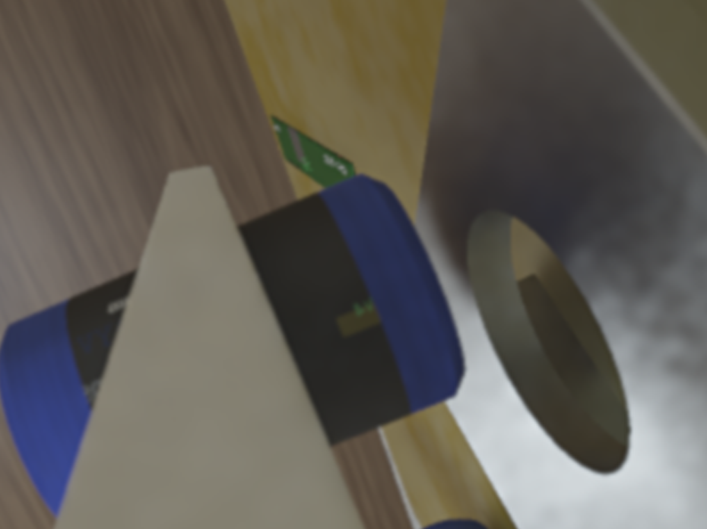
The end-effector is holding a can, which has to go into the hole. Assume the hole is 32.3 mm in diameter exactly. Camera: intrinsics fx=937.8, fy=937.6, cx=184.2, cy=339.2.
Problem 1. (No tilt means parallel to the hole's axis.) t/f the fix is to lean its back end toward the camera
true
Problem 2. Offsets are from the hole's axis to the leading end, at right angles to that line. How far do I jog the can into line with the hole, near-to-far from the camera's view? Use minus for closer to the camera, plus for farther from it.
-11.2 mm
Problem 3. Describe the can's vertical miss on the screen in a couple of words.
Too far up
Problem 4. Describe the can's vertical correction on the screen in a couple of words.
Move it down
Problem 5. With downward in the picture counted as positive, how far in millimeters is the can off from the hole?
-12.6 mm
